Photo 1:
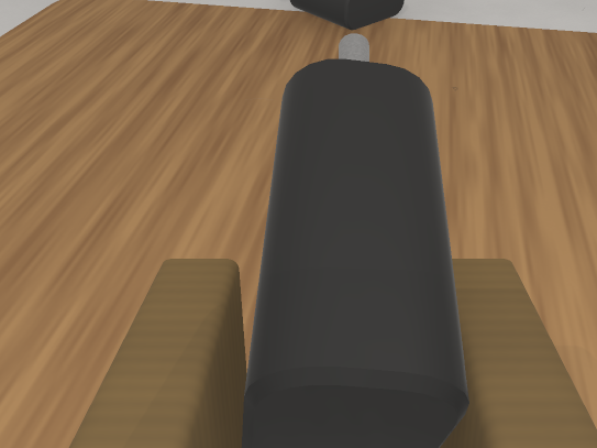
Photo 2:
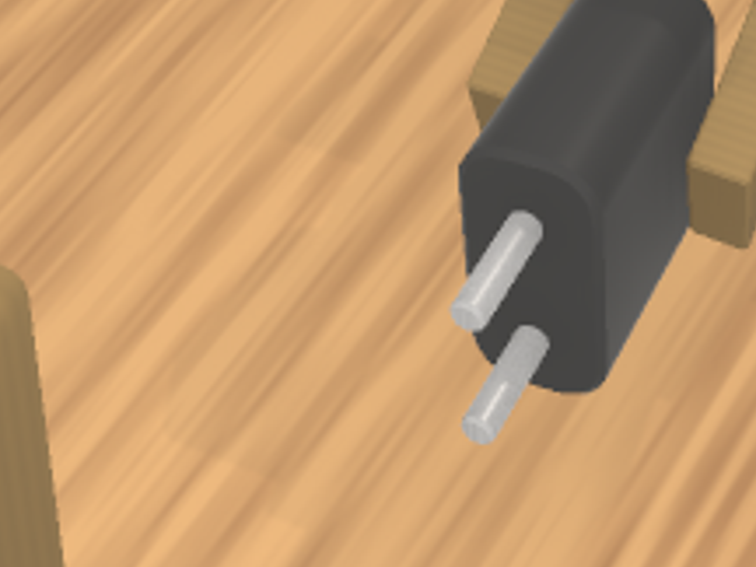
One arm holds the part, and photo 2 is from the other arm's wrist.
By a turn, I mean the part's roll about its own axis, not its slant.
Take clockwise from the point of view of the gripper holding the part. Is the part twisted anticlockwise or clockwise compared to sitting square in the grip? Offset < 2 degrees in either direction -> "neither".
Clockwise

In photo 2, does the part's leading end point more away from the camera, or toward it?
Toward
